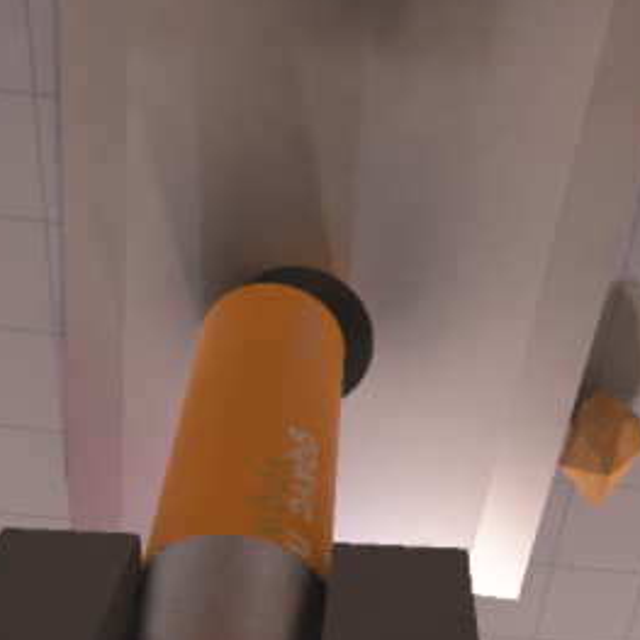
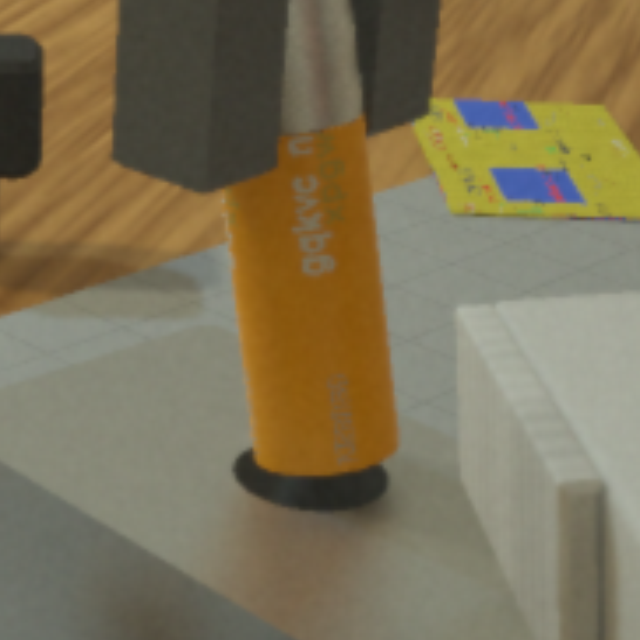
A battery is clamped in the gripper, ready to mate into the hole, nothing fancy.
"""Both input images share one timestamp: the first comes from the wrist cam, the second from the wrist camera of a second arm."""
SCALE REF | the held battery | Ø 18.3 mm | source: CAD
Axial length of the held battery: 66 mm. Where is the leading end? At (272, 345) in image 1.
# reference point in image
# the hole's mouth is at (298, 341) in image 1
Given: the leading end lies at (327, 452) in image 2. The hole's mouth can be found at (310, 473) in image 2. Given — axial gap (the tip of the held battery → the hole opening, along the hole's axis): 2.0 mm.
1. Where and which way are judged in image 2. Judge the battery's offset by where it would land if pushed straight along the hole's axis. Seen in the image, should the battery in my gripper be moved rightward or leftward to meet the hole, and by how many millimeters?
Leftward, 1.8 mm

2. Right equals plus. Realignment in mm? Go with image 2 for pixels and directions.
-1.8 mm

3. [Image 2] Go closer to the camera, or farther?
Closer.

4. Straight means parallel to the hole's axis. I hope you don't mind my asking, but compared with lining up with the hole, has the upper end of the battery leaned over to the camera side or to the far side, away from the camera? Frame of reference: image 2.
Far side

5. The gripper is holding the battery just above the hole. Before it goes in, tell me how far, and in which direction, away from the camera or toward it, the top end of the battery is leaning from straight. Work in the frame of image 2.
7 degrees, away from the camera
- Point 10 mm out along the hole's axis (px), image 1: (291, 371)
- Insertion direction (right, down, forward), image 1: [0.02, -0.54, 0.84]
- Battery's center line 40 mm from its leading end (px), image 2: (291, 143)
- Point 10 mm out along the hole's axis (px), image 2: (317, 402)
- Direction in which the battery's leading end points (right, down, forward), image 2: [0.13, 0.96, 0.24]
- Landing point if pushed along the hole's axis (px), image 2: (326, 466)
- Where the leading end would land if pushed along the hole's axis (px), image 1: (274, 339)

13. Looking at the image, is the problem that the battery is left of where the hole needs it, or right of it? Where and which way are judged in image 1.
It's left of it.
